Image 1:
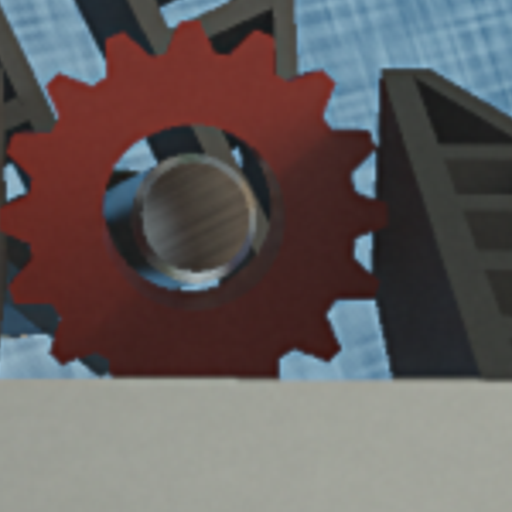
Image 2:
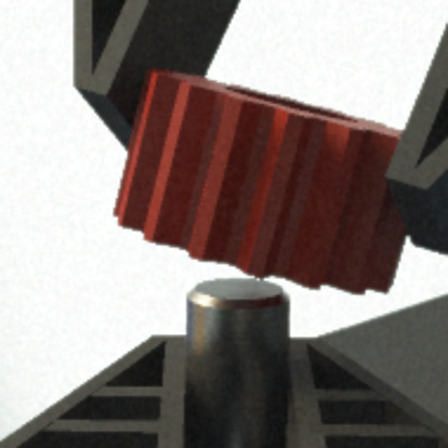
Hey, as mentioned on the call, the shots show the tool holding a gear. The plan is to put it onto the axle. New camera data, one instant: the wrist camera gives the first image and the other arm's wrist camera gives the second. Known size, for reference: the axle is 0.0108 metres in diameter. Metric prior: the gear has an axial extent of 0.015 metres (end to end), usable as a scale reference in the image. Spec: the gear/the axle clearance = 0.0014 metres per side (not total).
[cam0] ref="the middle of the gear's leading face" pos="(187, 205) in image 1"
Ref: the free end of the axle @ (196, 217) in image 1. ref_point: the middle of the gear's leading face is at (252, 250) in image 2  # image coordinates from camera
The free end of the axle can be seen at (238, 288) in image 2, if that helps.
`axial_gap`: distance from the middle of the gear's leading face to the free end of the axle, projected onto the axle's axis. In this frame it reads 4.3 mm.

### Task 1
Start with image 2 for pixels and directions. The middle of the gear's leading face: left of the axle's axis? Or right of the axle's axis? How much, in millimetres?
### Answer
1.3 mm right
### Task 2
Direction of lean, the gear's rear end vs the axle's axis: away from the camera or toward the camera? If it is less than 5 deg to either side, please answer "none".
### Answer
none
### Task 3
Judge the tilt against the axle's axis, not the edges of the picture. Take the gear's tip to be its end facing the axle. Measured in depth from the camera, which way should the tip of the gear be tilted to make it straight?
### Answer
Away from the camera
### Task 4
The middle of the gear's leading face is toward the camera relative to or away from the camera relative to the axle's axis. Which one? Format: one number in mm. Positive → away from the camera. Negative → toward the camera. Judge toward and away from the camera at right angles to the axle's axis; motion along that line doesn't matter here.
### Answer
-1.2
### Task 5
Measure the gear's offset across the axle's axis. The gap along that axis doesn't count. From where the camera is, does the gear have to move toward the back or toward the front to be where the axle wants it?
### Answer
back
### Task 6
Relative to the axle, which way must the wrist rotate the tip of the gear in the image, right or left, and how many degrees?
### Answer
Right, 13 degrees
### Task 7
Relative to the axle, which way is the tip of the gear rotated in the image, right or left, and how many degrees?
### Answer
Left, 13 degrees
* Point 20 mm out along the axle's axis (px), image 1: (255, 195)
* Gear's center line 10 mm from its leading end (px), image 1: (190, 213)
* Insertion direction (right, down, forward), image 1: [-0.17, 0.20, 0.96]
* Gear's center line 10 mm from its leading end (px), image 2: (277, 154)
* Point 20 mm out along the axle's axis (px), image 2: (242, 91)
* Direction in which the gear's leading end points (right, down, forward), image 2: [-0.24, 0.95, 0.20]
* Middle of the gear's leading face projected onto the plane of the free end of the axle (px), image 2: (251, 291)
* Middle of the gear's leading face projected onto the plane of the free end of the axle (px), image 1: (176, 210)
